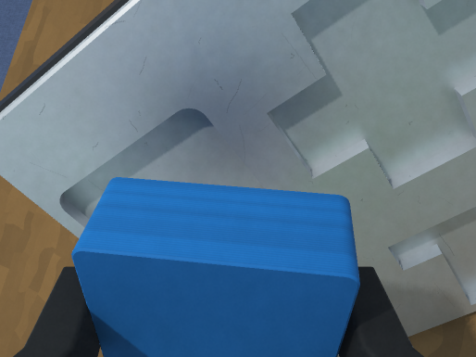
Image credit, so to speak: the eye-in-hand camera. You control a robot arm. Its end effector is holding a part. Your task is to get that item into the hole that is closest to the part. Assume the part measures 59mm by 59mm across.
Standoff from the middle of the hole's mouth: 42.9 mm
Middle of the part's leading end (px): (225, 268)
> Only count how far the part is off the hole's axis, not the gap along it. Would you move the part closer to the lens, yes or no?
No
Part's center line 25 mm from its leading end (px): (212, 344)
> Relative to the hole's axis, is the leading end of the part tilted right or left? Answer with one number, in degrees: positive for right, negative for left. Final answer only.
8
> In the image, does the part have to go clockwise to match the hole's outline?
No.
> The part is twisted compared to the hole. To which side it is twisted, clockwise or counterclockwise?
Clockwise
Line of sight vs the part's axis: 48°
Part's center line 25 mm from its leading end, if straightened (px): (227, 342)
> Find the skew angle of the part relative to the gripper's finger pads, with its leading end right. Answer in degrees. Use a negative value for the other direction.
8
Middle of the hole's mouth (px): (178, 215)
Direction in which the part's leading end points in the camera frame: [0.13, -0.66, 0.74]
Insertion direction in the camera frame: [-0.01, -0.64, 0.77]
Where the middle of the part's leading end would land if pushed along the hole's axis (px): (222, 182)
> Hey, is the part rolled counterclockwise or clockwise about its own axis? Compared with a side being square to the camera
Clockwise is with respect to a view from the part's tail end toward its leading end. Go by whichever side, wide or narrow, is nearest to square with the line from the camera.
Counterclockwise
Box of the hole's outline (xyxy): [51, 100, 297, 296]
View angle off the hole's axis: 39°
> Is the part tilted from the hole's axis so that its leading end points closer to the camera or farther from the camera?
Closer
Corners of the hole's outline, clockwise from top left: (51, 200), (193, 100), (297, 229), (167, 296)
